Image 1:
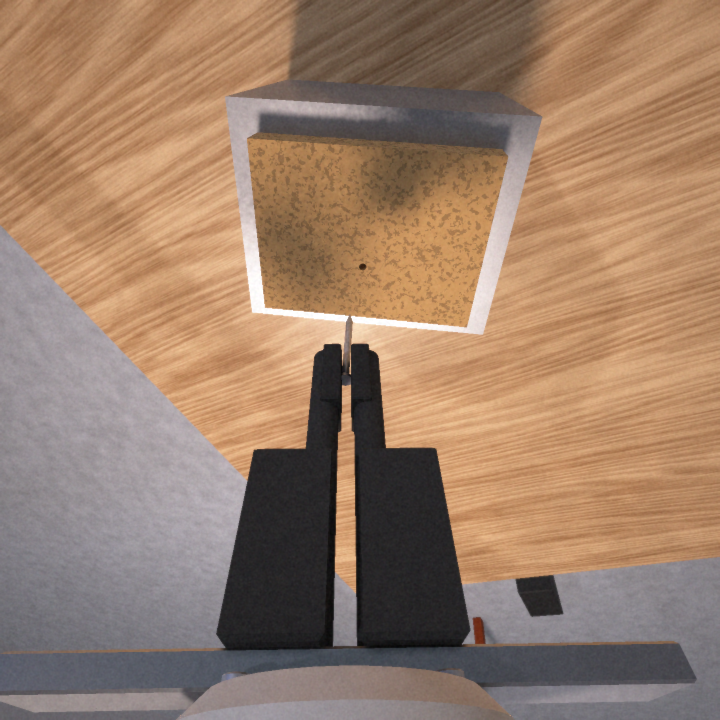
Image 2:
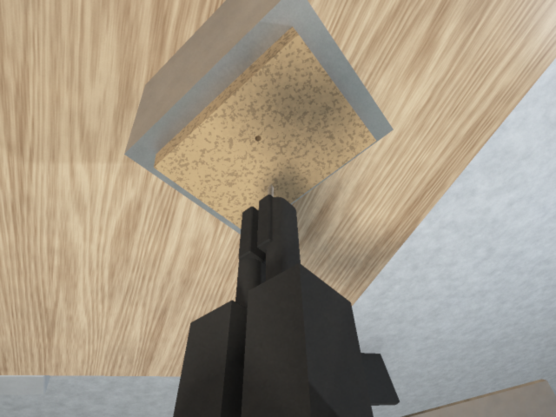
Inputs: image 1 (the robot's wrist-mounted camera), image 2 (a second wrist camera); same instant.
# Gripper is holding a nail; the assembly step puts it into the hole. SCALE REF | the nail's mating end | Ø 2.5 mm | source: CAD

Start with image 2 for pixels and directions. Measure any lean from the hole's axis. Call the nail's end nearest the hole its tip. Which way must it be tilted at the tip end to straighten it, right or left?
left

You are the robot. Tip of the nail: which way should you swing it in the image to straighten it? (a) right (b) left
b

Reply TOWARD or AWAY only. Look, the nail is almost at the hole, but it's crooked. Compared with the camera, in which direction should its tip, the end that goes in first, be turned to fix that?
TOWARD

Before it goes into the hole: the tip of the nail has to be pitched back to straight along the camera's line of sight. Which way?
Toward the lens
